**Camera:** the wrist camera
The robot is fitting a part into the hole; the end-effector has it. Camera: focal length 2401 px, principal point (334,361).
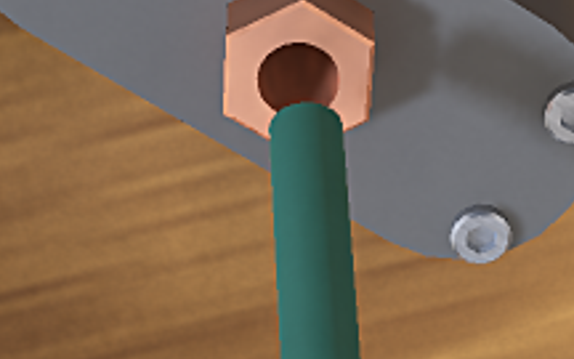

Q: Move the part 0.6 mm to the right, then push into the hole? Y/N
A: No. That move goes the wrong way. Tilt the part's back end 2 degrees to the left and 21 degrees nearer to the camera, pivoting on its tip. Move the part 0.6 mm to the left. Then guide it straight in.

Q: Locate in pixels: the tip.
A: (305,128)

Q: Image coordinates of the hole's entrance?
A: (298,80)

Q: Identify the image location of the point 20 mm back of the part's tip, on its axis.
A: (318,318)

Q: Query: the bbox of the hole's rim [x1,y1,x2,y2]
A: [257, 42, 339, 117]

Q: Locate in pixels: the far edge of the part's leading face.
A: (305,153)

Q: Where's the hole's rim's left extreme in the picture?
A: (257,80)

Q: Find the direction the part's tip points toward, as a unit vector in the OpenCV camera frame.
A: [-0.05, -0.80, 0.60]

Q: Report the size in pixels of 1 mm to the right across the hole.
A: 11.6

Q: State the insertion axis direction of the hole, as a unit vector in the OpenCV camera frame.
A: [-0.01, -0.52, 0.85]

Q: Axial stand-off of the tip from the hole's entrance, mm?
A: 9.5 mm

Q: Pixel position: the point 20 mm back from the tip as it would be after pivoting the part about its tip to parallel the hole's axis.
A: (306,243)

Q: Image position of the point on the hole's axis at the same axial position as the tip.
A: (298,128)

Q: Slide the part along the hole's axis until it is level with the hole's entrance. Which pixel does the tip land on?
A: (305,80)
